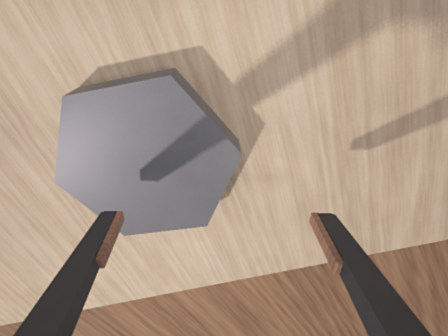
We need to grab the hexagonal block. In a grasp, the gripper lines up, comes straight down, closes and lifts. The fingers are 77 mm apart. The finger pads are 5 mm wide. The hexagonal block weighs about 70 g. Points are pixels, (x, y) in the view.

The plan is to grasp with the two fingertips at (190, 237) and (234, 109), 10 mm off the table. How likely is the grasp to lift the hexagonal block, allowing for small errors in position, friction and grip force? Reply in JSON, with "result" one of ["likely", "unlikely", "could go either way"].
{"result": "could go either way"}
